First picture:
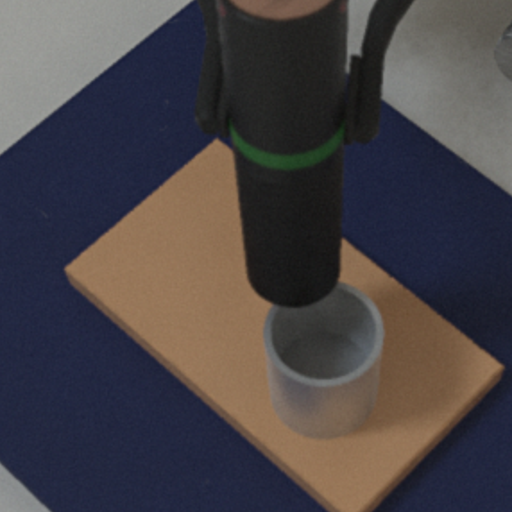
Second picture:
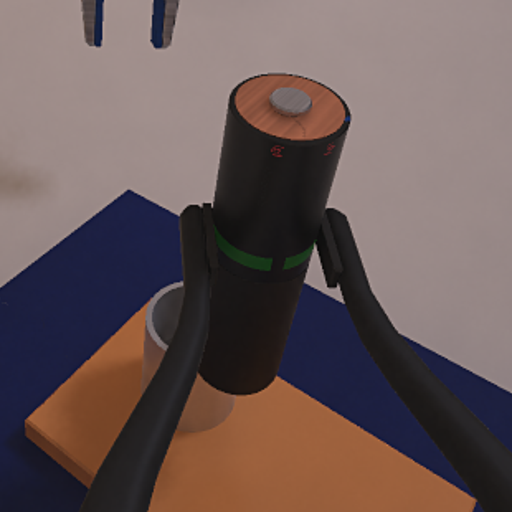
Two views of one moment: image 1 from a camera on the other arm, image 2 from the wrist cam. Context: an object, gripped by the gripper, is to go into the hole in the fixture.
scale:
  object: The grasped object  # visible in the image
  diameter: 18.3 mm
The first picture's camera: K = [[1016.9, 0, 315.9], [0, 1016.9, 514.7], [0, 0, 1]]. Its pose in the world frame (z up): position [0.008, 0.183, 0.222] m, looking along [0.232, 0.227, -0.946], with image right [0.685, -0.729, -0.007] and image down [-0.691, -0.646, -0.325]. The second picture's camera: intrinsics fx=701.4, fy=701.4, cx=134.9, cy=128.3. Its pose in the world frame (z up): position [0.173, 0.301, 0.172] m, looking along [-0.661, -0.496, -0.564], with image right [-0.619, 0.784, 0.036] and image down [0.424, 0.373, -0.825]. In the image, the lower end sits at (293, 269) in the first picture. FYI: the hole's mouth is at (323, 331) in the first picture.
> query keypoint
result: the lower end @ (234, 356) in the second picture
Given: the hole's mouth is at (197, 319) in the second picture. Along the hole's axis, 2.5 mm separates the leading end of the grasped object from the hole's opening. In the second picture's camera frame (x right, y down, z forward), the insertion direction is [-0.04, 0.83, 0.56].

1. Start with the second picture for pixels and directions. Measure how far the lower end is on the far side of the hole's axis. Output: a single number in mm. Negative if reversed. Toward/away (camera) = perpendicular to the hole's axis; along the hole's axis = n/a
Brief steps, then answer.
The second picture: lower end at (234, 356), hole at (197, 319)
The first picture: lower end at (293, 269), hole at (323, 331)
Let g be the gap along the axis, d the offset away from the second picture's camera, and s the offset to the right in the second picture
s ≈ 9.2 mm
In the second picture it looks -6.2 mm out along the axis: 0.66 g + 0.75 d - 0.03 s = -6.2
In the first picture it looks 11.9 mm out along the axis: 0.49 g - 0.83 d + 0.26 s = 11.9
Solving: g = 2.4 mm, d = -10.0 mm
Final answer: -10.0

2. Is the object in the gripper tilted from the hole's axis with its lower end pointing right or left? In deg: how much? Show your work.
Lower end at (234, 356)
50 mm back along its center line: (273, 178)
If it were straight, that would be at (269, 165)
The difference has a component of 5.6 px right
At about 6.13 px/mm, that's 5.6 / 6.13 = 0.9 mm
Its back end leans asin(0.9 / 50) = 1° that way, so its lower end points left
Final answer: left, 1°

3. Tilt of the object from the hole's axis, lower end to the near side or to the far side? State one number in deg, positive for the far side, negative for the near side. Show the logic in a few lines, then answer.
Lower end at (234, 356)
50 mm back along its center line: (273, 178)
If it were straight, that would be at (269, 165)
The difference has a component of 12.1 px to the near side
At about 3.59 px/mm, that's 12.1 / 3.59 = 3.4 mm
Its back end leans asin(3.4 / 50) = 4° that way, so its lower end points to the far side
Final answer: 4

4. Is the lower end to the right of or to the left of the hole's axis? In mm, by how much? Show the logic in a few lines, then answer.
Lower end at (234, 356), hole at (197, 319)
Gap along the axis ≈ 2.5 mm
Pushed straight in, it lands at (233, 363)
Its miss has a component of 42.7 px right
Scale that way ≈ 4.66 px/mm
Offset = 42.7 / 4.66 = 9.2 mm
Final answer: right, 9.2 mm
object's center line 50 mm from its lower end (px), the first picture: (285, 63)
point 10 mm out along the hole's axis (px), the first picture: (323, 304)
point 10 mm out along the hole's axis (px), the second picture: (201, 288)
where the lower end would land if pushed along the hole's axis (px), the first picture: (293, 276)
